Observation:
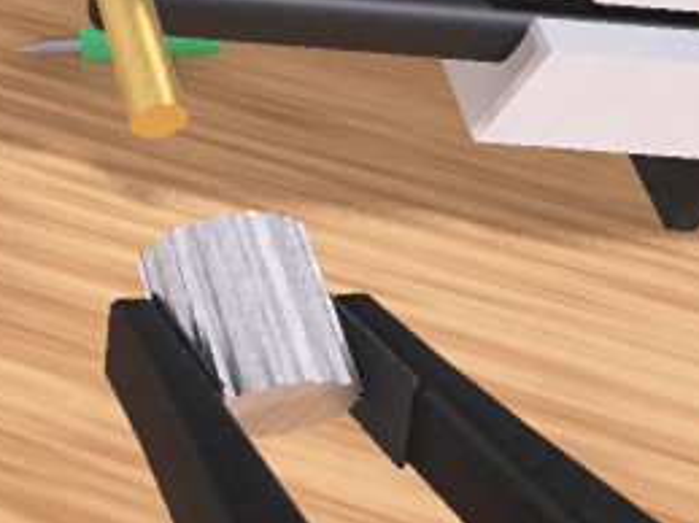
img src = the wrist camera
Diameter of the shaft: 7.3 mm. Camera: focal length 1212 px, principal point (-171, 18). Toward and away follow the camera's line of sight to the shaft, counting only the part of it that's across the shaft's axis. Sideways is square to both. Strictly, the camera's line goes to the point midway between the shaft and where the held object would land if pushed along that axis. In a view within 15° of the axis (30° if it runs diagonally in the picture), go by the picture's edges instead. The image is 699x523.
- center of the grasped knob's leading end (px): (219, 249)
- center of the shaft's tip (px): (159, 120)
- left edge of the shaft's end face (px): (131, 128)
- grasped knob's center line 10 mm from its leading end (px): (245, 329)
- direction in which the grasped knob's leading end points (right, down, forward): [-0.10, -0.80, 0.59]
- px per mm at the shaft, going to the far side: 4.4
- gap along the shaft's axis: 19 mm
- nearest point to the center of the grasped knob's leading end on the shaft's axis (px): (196, 248)
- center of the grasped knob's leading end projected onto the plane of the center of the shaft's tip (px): (181, 121)
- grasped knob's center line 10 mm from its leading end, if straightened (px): (243, 326)
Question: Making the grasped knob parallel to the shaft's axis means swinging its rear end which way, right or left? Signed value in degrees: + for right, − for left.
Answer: -1
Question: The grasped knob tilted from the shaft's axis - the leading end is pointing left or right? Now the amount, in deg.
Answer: 1° left
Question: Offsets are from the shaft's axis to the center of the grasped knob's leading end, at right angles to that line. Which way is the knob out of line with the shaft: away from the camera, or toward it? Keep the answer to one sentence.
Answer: It is out of line away from the camera.
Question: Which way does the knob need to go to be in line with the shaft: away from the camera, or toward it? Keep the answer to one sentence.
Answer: It needs to go toward the camera.
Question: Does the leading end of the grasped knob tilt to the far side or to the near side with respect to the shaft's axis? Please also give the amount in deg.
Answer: 5° to the near side
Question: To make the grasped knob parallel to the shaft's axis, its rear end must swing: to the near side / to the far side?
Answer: near side
